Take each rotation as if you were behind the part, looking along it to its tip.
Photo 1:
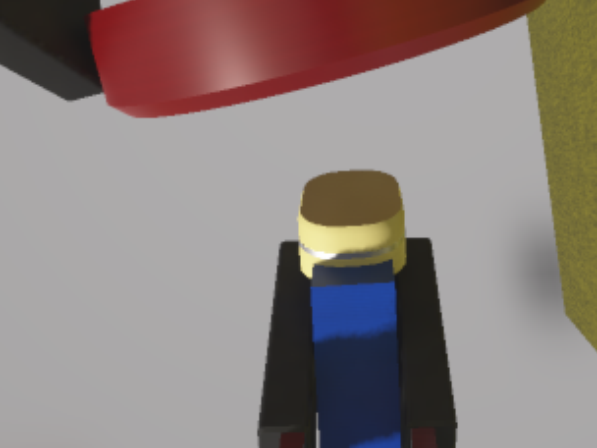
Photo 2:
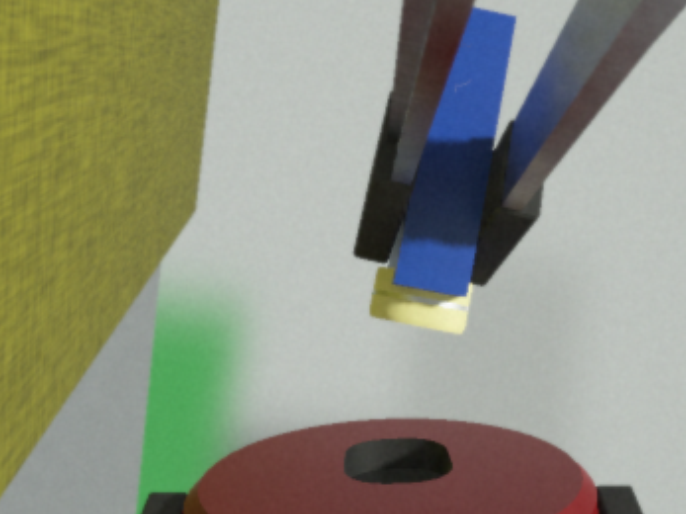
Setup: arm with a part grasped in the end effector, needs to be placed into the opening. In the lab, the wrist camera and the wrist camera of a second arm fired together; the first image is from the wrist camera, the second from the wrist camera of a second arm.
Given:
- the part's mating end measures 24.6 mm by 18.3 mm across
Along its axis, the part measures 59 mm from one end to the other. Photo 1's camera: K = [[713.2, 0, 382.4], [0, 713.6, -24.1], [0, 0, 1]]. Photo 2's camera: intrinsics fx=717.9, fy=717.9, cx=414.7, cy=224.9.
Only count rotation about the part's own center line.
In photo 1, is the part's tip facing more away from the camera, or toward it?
Toward

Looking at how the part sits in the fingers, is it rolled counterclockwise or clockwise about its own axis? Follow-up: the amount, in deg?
0°
